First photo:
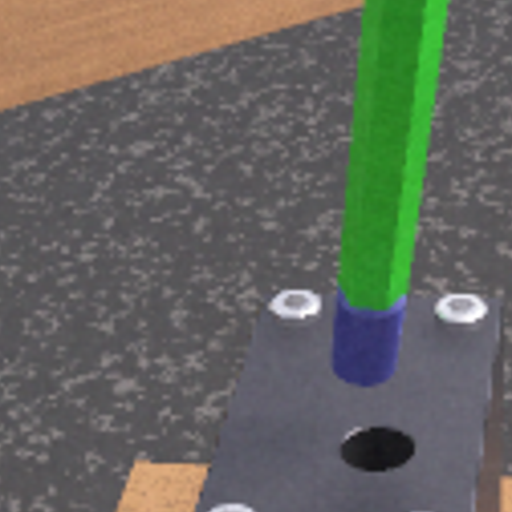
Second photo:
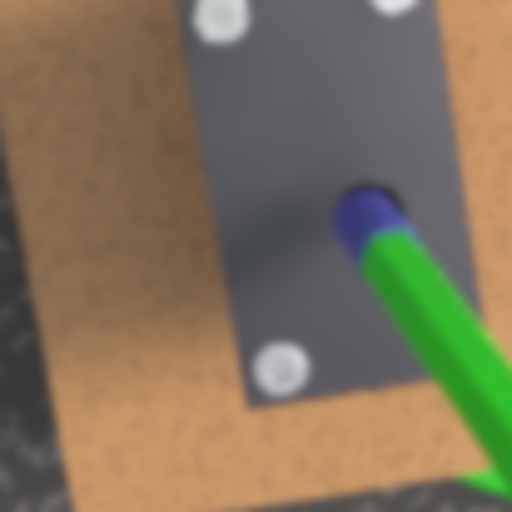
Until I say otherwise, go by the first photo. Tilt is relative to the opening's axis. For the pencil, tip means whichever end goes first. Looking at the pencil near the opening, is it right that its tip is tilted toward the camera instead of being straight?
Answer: No
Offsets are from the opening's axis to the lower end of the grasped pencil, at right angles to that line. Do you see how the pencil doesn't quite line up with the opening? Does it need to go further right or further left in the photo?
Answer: It needs to go further right.
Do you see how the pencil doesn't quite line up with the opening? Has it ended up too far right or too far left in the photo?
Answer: It's ended up too far left.
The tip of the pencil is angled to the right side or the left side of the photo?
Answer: It is angled to the left side.
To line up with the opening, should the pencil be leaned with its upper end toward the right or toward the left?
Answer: Its upper end should be leaned toward the left.
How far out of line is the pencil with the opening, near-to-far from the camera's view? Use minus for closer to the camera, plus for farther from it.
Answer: +2.6 mm
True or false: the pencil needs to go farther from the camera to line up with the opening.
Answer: False
